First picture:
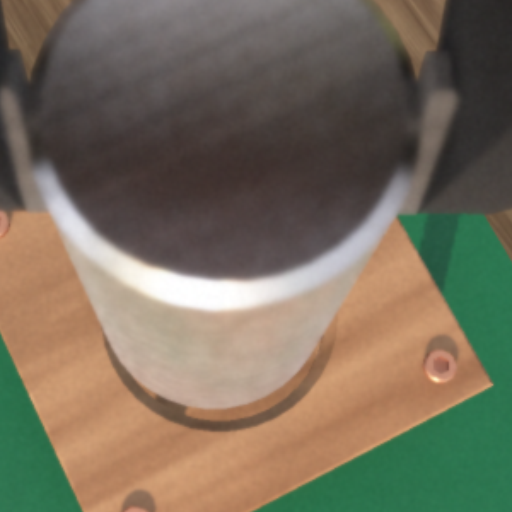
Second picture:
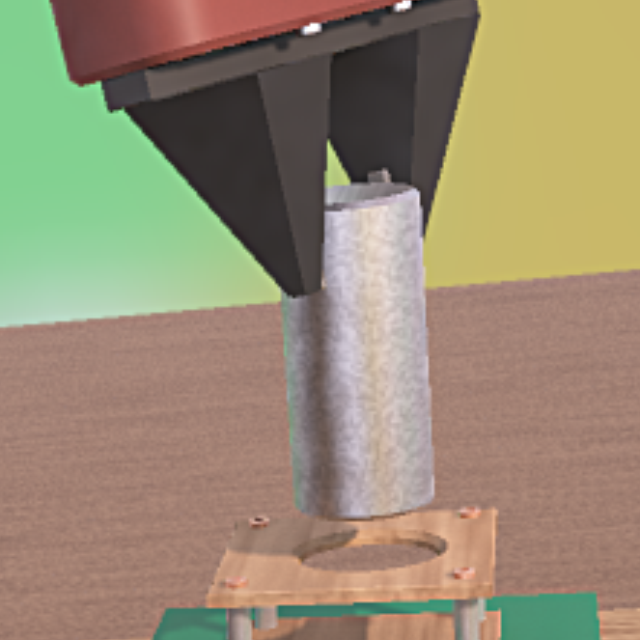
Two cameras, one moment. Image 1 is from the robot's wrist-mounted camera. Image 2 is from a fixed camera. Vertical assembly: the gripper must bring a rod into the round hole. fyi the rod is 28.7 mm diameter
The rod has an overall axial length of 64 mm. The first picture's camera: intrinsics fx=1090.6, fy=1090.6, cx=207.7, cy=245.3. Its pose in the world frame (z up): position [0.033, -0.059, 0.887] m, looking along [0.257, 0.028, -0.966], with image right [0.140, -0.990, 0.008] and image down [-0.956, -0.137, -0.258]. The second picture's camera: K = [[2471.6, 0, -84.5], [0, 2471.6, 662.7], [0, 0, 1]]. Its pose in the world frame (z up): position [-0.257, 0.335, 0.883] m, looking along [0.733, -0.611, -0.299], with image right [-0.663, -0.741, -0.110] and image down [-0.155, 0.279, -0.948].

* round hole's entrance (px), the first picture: (219, 312)
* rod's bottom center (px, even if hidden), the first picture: (213, 297)
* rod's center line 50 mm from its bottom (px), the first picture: (220, 171)
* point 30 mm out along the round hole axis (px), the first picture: (224, 257)
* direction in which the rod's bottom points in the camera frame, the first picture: [-0.01, 0.26, 0.97]
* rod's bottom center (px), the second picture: (364, 504)
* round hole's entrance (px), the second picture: (368, 549)
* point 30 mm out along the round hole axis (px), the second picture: (360, 409)
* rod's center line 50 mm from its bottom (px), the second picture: (350, 264)
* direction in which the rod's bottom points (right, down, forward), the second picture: [0.11, 0.95, 0.30]
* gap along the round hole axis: 10 mm
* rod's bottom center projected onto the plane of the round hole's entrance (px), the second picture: (366, 550)
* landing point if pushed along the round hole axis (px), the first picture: (212, 313)
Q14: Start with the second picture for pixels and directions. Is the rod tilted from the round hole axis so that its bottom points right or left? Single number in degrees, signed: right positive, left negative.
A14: 0
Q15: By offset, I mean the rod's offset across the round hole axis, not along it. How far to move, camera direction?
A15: 1 mm away from the camera.
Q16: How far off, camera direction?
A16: 1 mm too close to the camera.
